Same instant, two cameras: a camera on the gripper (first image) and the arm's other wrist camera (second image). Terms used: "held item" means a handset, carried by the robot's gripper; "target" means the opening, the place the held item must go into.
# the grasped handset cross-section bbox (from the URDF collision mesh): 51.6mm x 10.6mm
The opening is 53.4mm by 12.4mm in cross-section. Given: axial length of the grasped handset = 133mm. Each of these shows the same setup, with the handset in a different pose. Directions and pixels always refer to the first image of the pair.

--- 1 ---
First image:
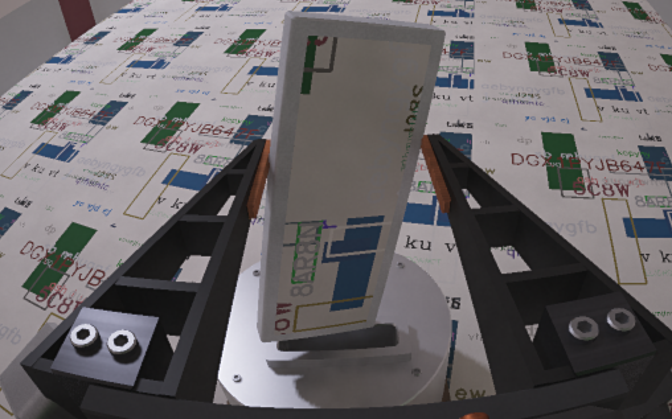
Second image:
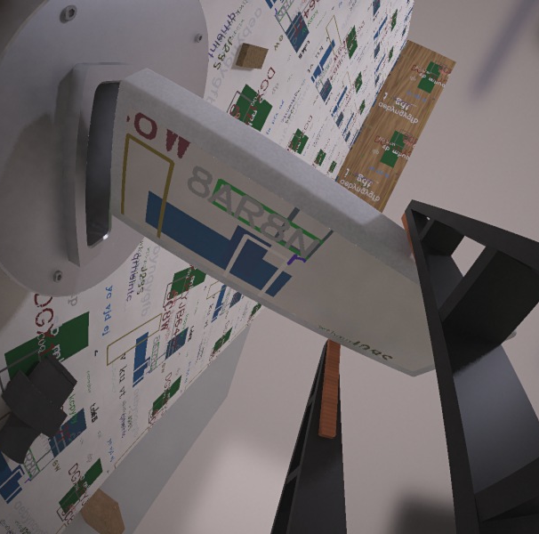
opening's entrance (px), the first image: (337, 338)
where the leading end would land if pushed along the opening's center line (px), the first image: (318, 339)

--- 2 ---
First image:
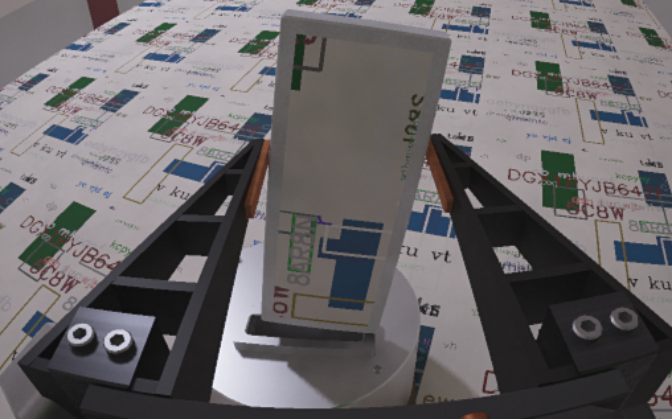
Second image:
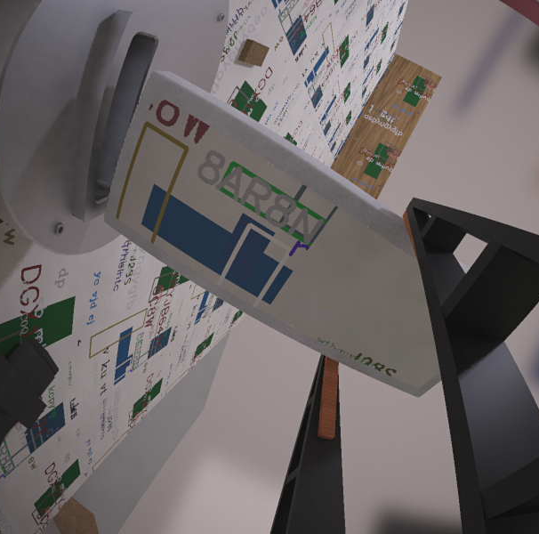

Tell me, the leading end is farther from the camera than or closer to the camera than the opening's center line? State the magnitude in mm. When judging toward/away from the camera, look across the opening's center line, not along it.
closer, 2.0 mm
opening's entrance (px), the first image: (304, 327)
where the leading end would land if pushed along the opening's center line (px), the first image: (320, 329)

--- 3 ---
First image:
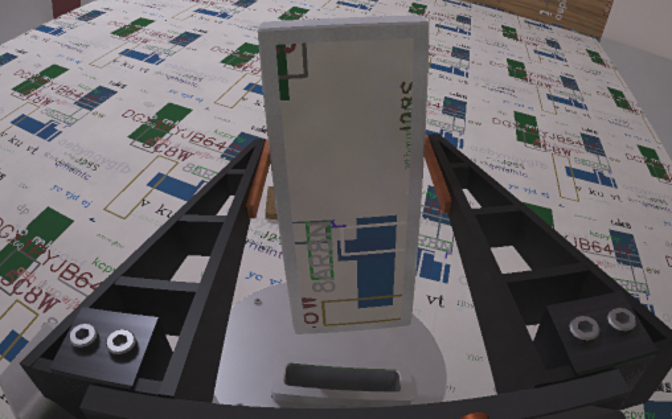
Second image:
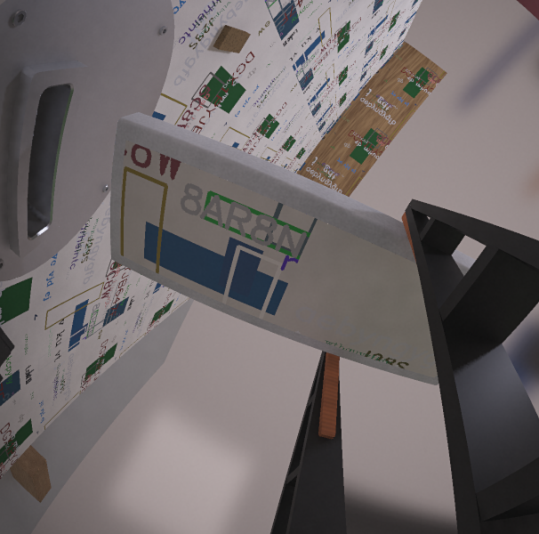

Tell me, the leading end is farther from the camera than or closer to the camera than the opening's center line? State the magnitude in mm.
farther, 12.9 mm
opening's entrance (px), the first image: (343, 378)
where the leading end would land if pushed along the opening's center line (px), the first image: (344, 357)

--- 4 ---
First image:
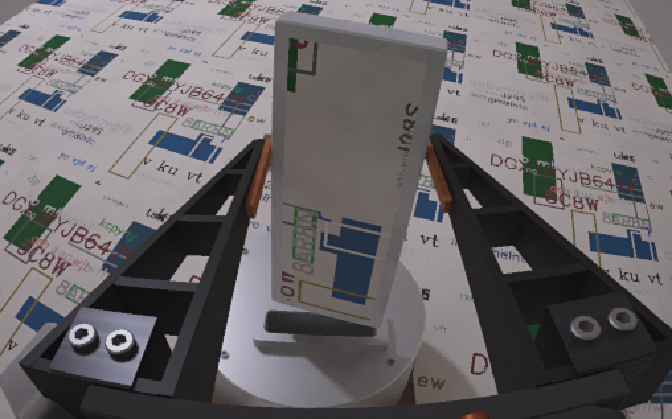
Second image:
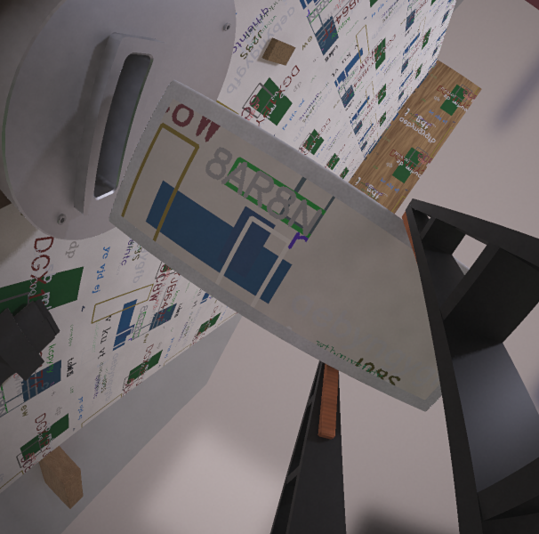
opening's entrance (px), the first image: (321, 324)
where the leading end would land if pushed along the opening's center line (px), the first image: (326, 324)
